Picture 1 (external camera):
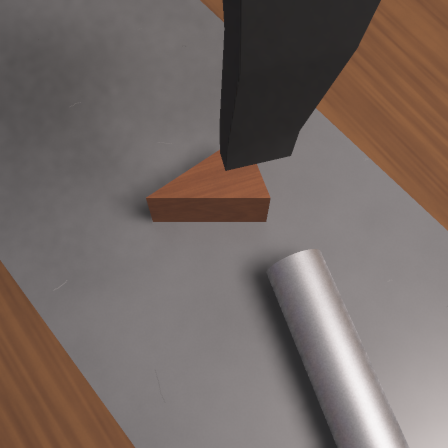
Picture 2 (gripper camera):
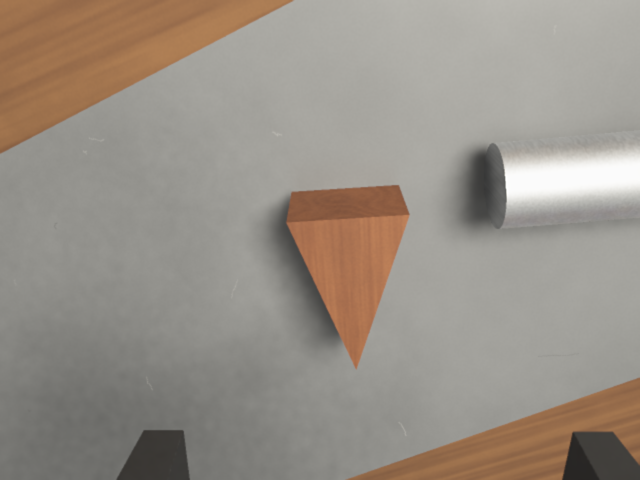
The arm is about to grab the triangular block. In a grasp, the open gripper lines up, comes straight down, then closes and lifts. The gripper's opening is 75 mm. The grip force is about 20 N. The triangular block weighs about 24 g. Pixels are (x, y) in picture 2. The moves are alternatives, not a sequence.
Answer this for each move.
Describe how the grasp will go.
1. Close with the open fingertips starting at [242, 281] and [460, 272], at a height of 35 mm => A finger catches its edge, and pushes it aside.
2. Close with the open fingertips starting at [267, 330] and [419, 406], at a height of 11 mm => The fingers miss it, and close on air.
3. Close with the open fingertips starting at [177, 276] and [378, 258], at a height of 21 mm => A finger hits the triangular block on the way in.
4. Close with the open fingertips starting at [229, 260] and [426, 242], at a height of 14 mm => It's held firmly, and lifts cleanly.
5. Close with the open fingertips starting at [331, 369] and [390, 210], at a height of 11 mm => A finger hits the triangular block on the way in.
